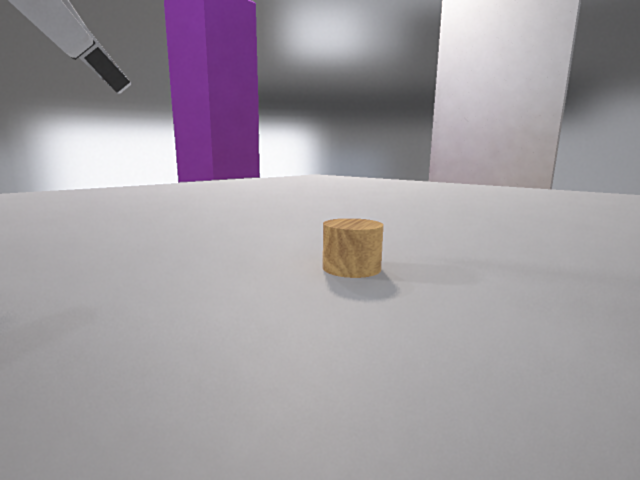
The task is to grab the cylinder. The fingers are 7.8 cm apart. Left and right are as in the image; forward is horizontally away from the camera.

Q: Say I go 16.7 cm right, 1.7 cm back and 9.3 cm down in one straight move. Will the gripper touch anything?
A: Yes
